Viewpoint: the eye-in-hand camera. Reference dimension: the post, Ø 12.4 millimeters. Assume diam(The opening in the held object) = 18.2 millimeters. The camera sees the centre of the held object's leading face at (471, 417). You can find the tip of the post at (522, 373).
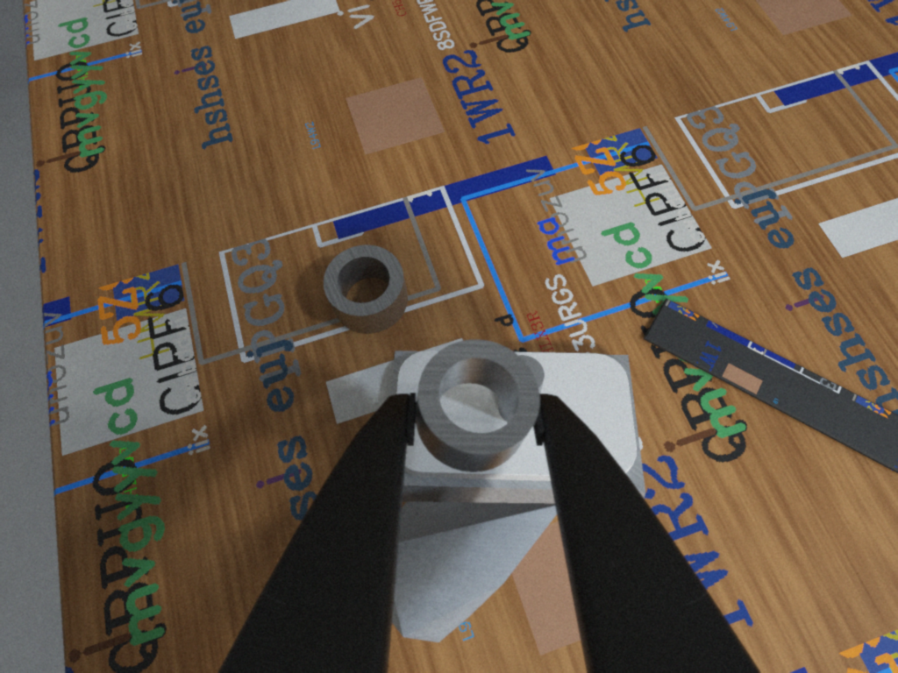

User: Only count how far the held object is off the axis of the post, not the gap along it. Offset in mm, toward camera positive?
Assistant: 22 mm
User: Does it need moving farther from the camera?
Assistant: Yes.
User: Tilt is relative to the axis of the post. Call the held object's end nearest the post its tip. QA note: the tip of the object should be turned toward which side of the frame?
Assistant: Right
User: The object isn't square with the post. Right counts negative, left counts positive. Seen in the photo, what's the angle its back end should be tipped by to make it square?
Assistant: 7.0°
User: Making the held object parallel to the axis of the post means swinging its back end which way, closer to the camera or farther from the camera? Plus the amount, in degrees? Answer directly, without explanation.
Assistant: farther, 1.7°
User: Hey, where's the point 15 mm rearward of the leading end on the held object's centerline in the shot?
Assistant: (478, 394)
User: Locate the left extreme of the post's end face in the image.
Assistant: (501, 371)
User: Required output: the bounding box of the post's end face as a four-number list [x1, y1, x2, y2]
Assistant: [501, 355, 544, 393]
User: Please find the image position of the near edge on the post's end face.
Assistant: (521, 393)
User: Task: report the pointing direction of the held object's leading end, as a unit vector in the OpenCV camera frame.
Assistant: [-0.09, 0.46, 0.89]
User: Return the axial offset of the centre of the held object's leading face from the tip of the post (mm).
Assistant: 16 mm
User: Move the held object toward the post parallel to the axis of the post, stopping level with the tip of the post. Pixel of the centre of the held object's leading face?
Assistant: (471, 440)
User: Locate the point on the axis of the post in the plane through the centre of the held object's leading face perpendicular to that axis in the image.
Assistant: (527, 346)
